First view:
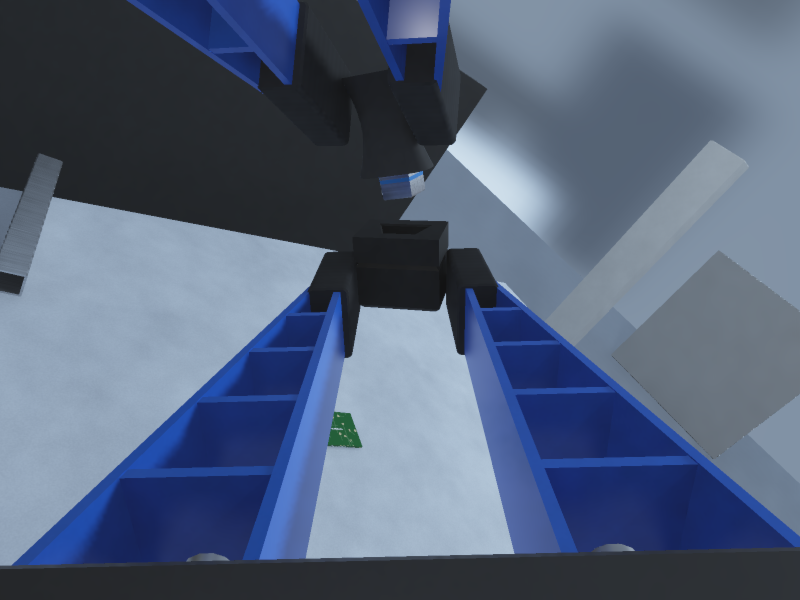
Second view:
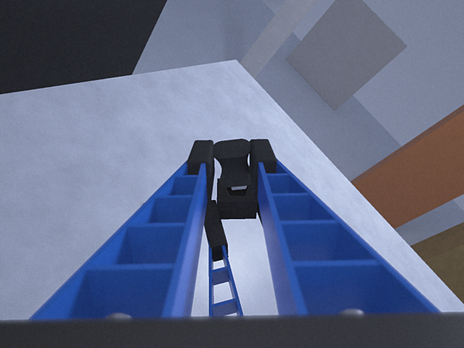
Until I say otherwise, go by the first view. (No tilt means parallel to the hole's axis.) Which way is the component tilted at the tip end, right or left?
Right
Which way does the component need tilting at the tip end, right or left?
Left
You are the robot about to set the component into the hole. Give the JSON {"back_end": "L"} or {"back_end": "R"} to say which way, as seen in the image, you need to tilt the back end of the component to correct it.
{"back_end": "R"}
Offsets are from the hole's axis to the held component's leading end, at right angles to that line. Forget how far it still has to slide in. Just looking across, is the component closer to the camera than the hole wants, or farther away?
closer
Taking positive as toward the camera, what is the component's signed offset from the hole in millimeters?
+4 mm
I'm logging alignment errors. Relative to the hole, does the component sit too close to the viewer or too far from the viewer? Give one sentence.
It sits too close to the viewer.
